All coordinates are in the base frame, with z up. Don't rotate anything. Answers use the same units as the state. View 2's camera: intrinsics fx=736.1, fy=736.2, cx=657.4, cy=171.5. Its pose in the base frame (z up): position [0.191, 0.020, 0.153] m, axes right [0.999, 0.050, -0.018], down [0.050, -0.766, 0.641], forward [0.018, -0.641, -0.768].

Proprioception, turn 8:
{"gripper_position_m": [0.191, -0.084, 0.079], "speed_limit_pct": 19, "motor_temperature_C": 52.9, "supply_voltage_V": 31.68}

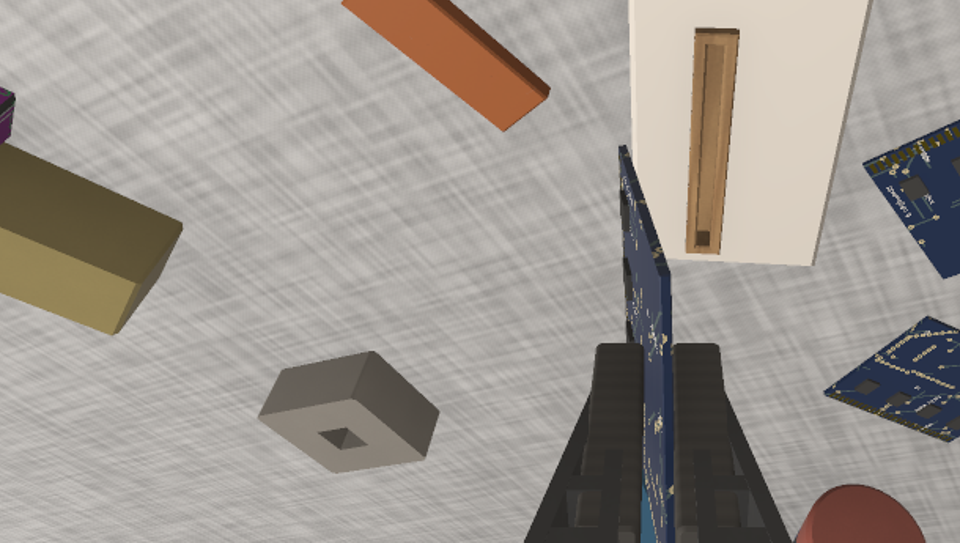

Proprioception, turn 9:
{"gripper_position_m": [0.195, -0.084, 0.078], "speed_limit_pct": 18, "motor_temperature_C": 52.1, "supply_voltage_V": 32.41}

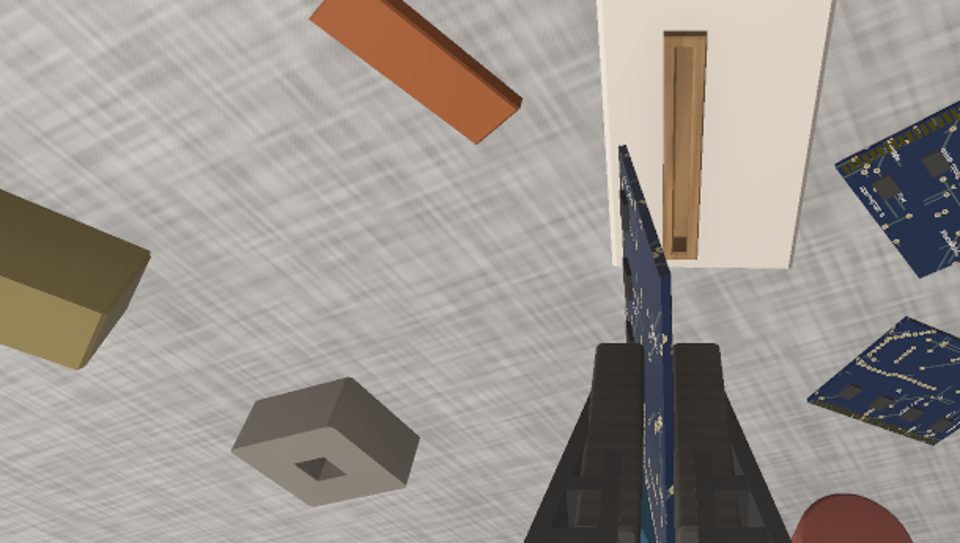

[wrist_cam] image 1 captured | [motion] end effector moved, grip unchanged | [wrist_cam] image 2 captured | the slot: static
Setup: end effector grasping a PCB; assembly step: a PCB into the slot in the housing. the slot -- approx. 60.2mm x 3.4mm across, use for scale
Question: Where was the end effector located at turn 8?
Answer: [0.191, -0.084, 0.079]

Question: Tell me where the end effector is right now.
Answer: [0.195, -0.084, 0.078]

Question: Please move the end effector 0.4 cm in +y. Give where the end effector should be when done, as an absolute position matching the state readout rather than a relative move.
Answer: [0.195, -0.080, 0.078]
